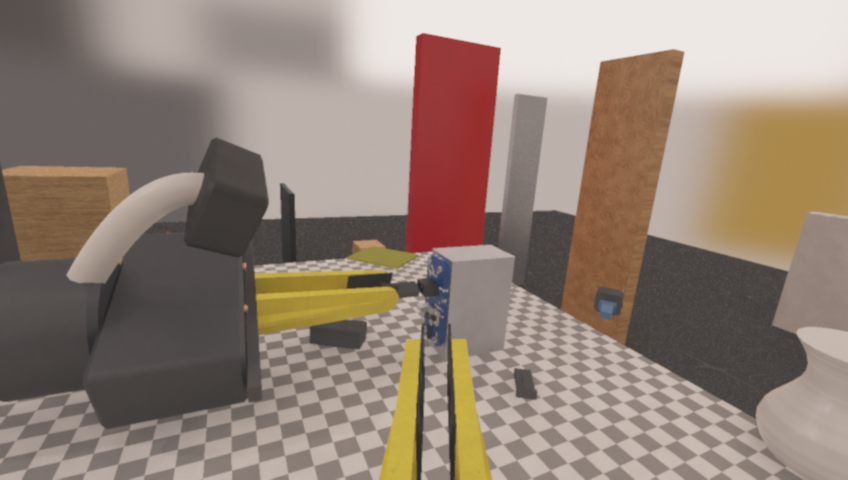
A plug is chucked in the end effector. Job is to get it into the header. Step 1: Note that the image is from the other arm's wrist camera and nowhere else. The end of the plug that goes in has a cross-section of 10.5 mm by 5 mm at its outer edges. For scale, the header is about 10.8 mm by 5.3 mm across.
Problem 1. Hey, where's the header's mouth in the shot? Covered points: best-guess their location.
(420, 287)

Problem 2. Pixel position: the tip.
(416, 288)

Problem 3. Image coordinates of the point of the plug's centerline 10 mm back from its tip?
(402, 289)

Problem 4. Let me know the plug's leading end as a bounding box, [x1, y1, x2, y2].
[413, 280, 420, 296]

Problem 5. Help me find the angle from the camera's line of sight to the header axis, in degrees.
68°

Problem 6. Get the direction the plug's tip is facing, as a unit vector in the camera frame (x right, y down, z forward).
[0.91, -0.05, 0.41]

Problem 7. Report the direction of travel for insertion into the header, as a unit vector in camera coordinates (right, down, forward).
[0.91, -0.05, 0.41]

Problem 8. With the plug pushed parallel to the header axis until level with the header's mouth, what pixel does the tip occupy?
(419, 288)

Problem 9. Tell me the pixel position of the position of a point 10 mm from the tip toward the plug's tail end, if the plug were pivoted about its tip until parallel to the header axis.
(402, 289)

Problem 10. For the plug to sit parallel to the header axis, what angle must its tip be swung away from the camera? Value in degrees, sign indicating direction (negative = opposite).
0

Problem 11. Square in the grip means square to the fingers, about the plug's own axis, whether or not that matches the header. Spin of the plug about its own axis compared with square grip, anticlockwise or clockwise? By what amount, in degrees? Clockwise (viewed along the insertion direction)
Can't tell exactly from this view: somewhere between 13° clockwise and 17° anticlockwise. I'd look again from closer, or from another side.

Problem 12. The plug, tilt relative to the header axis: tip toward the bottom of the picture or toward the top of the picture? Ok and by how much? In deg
0°

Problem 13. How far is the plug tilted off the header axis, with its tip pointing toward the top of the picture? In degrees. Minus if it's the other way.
0

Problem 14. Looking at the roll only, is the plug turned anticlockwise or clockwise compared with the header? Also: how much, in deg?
Hard to tell from this view: probably between 39° clockwise and 9° clockwise. I'd look again from closer, or from another side.
